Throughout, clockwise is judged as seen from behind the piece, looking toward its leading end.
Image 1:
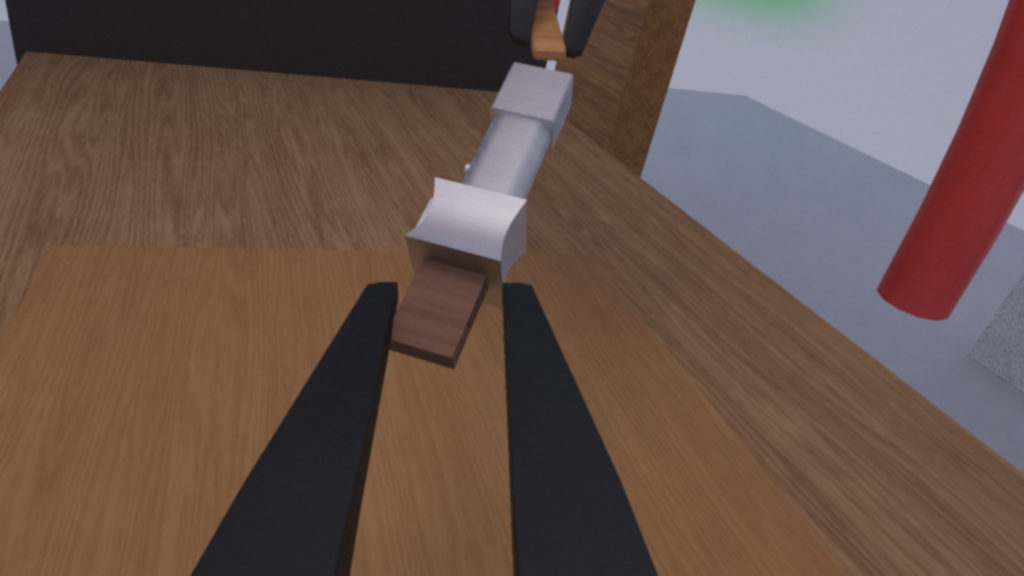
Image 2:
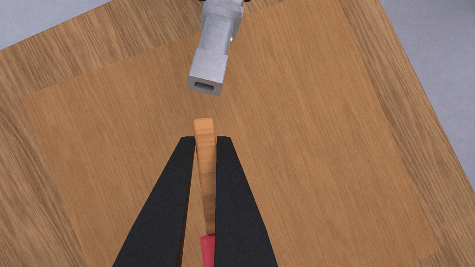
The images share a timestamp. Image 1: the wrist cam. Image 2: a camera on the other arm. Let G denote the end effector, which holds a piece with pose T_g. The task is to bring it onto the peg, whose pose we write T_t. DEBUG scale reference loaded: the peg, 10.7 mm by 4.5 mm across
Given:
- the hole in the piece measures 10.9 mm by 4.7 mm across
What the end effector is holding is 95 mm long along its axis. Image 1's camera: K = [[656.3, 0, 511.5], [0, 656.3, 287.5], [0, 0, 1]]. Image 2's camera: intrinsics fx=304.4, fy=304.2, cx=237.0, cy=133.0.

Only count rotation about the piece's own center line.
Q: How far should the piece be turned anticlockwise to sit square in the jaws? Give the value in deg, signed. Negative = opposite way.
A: -3
